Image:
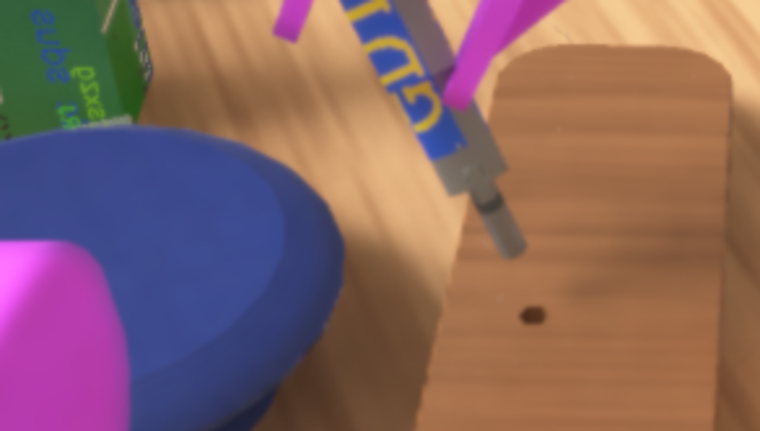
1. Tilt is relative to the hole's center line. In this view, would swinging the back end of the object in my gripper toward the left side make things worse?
Yes
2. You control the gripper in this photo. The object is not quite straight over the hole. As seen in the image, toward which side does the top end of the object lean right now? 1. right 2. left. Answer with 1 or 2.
2
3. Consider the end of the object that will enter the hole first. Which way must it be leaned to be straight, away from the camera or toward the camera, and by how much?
Away from the camera, 9°
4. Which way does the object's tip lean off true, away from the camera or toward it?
Toward
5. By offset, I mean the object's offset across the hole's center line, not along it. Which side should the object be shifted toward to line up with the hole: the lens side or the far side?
the lens side
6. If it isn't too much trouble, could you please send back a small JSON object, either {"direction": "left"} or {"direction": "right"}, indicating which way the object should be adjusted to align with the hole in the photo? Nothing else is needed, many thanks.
{"direction": "right"}
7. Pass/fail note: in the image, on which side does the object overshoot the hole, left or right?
Left
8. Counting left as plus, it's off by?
1.7 mm
